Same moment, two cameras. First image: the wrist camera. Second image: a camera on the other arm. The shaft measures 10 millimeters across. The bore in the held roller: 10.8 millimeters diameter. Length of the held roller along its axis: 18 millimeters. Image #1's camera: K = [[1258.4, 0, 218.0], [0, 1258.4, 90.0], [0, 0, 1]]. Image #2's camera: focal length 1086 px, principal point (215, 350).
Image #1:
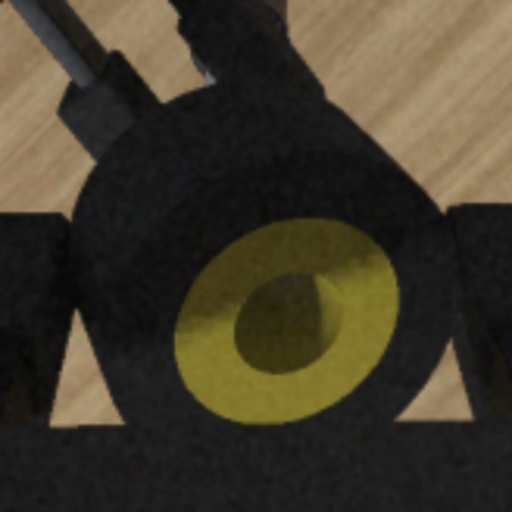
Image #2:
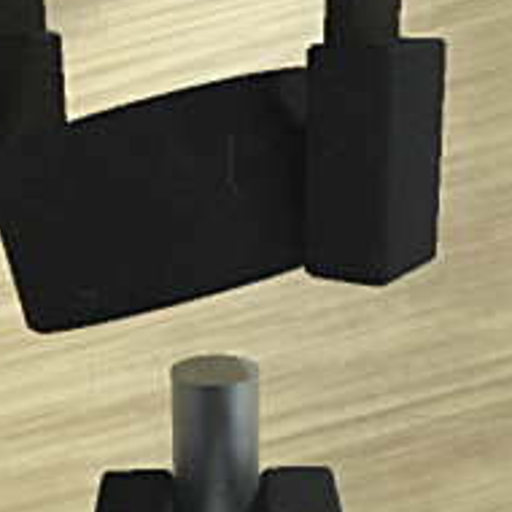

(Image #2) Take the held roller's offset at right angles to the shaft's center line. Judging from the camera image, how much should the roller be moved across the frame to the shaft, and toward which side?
2.2 mm toward the right
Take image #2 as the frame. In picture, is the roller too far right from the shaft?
No
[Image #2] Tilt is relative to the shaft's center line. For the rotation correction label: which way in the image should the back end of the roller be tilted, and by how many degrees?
Right, 14°
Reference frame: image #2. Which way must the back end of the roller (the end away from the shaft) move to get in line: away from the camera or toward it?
Toward it
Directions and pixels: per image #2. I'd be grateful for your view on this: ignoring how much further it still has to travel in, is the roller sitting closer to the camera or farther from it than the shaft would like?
closer
